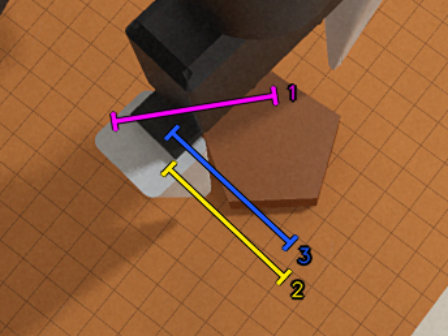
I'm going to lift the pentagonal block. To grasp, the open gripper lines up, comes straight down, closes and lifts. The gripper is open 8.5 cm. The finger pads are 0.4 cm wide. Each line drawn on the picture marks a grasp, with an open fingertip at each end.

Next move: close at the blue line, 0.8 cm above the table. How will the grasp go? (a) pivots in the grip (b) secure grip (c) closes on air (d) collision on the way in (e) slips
e
